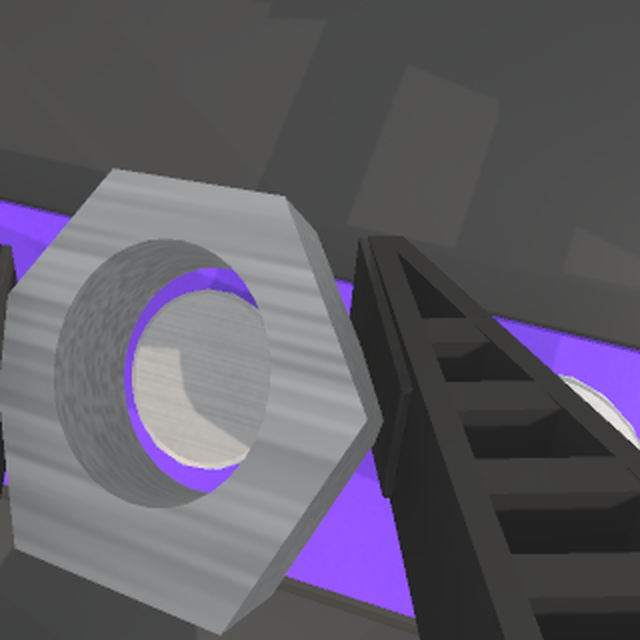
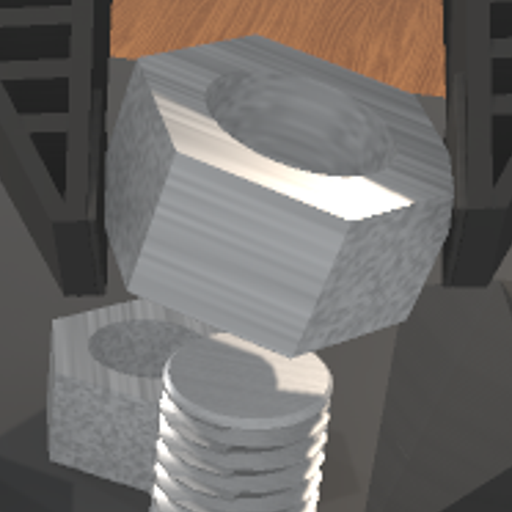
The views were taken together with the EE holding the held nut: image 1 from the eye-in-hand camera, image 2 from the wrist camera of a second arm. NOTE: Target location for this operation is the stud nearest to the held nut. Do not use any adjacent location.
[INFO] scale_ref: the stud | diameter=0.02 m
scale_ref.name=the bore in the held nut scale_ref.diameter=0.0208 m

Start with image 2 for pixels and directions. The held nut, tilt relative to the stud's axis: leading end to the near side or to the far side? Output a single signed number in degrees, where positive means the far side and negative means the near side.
+1
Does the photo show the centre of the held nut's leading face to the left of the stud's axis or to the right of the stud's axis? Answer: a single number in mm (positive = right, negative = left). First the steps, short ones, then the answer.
Leading end at [246, 258], stud at [248, 373]
Gap along the axis ≈ 14.7 mm
Pushed straight on, it lands at [233, 371]
Its miss has a component of 14.4 px left
Scale that way ≈ 8.86 px/mm
Offset = 14.4 / 8.86 = 1.6 mm
Answer: -1.6
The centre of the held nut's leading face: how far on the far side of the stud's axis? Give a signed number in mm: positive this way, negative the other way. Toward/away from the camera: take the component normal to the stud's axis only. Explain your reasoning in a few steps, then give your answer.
Leading end at [246, 258], stud at [248, 373]
Gap along the axis ≈ 14.7 mm
Pushed straight on, it lands at [233, 371]
Its miss has a component of 1.1 px to the far side
Scale that way ≈ 4.76 px/mm
Offset = 1.1 / 4.76 = 0.2 mm
Answer: +0.2
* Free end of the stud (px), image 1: [207, 374]
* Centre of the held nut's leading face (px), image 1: [212, 372]
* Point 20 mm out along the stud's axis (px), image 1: [193, 367]
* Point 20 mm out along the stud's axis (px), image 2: [266, 217]
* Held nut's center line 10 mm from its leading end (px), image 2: [277, 179]
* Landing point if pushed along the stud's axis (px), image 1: [220, 376]
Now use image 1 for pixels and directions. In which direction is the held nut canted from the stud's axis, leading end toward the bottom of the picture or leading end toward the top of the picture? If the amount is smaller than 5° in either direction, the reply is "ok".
ok
